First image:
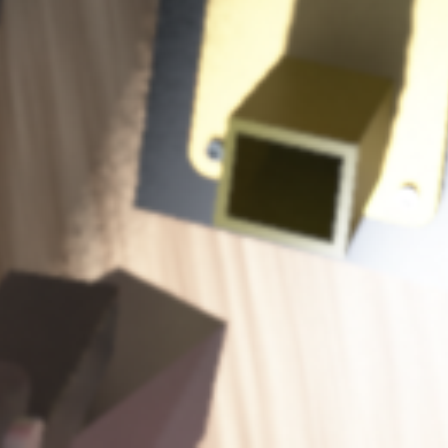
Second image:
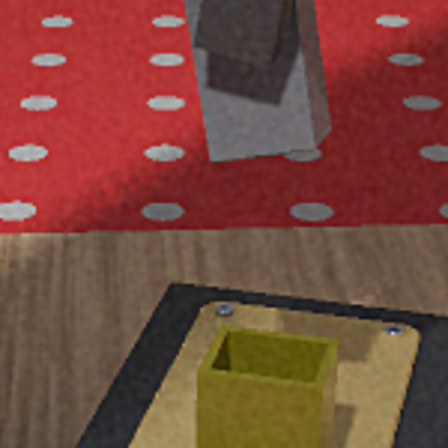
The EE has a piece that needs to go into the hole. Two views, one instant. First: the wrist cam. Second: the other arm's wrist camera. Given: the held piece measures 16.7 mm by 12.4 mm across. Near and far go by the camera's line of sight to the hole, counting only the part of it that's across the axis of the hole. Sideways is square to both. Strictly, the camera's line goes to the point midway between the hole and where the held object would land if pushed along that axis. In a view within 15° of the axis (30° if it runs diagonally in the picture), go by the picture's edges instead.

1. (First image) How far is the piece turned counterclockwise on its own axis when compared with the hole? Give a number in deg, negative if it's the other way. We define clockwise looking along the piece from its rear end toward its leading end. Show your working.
Across its leading end, its midline runs from (108, 319) to (218, 379)
Matched to the hole, that would run from (107, 320) to (218, 377)
So it's rolled about 1° clockwise
Answer: -1

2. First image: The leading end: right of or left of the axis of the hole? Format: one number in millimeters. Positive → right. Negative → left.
-1.8

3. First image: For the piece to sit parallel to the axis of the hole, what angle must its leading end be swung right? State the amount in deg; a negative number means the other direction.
-16
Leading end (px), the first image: (161, 348)
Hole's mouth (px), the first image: (284, 187)
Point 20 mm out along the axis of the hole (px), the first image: (232, 267)
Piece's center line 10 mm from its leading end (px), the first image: (101, 390)
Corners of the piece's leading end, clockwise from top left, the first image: (120, 264), (230, 320), (206, 438), (96, 374)
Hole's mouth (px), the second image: (269, 356)
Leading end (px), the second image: (271, 148)
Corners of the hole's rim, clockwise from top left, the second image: (228, 330), (328, 343), (314, 383), (209, 368)
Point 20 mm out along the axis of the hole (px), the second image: (275, 250)
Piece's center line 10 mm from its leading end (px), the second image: (262, 83)
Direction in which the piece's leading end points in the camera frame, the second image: [0.19, 0.89, 0.41]
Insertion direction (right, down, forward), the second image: [0.01, 0.79, 0.61]
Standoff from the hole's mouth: 37.1 mm
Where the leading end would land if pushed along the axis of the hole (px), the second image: (261, 352)
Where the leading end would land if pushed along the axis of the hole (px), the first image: (275, 180)

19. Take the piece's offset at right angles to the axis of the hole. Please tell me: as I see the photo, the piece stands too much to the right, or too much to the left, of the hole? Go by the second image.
Too much to the left

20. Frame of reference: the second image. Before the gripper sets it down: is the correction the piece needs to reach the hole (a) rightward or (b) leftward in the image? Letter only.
a
